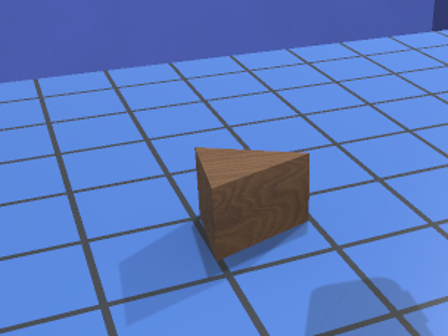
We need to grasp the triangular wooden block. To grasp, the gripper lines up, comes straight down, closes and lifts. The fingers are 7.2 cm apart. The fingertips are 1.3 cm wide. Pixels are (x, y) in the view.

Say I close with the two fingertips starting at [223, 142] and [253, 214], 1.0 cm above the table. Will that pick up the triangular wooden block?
No.
